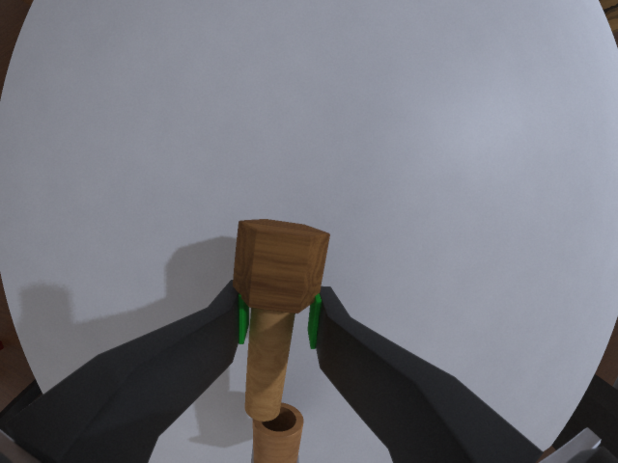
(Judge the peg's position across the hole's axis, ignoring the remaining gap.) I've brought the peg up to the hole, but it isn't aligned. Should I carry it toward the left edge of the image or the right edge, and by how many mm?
The right edge, 8.3 mm
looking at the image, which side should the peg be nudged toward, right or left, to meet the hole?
right
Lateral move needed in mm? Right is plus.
8.3 mm
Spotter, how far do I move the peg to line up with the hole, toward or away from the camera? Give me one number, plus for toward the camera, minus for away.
+2.3 mm
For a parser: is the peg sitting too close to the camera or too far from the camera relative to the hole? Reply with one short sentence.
It is too far from the camera.
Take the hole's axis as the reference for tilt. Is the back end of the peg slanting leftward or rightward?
It slants rightward.
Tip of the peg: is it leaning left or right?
Left.
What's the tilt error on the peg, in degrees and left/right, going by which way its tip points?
3° left
